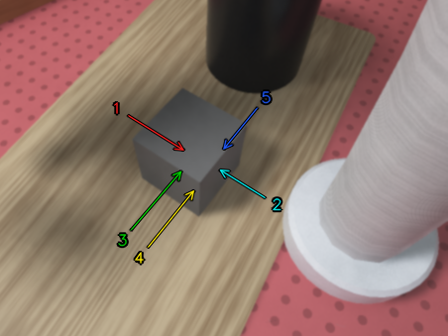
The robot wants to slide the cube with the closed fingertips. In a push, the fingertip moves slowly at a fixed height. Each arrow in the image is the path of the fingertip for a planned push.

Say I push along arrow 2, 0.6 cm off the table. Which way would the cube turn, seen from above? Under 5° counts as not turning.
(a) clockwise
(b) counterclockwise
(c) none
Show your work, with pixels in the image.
The push goes from [265, 197] to [220, 170].
In the image, it goes mostly left.
The center of mass is at [190, 153]. Projected to the push's height, it's at [191, 167].
The push's line passes above the center of mass.
Pushing left, above the center of mass, turns it counterclockwise.
Answer: b
